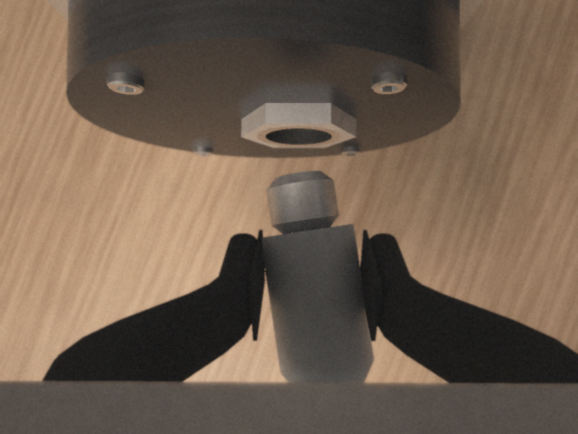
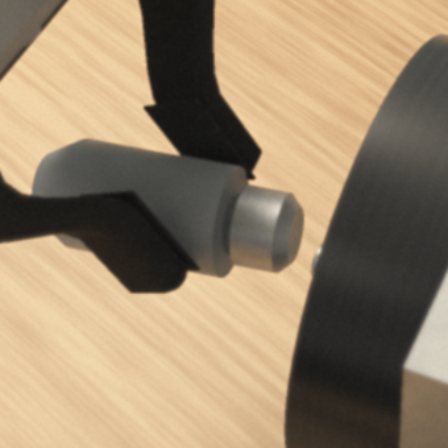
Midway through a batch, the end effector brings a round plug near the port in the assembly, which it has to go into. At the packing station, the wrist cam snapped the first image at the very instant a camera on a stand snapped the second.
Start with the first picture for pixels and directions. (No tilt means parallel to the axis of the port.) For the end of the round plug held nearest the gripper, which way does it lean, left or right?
right
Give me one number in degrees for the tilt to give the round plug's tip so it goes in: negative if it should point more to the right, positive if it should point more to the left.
-9°
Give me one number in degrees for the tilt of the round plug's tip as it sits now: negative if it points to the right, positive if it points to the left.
+9°
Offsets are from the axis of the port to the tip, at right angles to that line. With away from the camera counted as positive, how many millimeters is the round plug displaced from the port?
-6.1 mm
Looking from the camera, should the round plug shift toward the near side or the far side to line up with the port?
Far side
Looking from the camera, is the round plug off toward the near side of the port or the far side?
Near side
